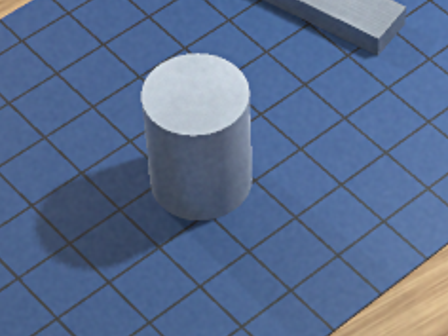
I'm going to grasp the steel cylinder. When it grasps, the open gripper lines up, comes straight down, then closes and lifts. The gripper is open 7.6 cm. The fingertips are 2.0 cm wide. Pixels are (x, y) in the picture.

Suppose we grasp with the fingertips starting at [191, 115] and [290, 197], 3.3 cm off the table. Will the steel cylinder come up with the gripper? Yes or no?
No
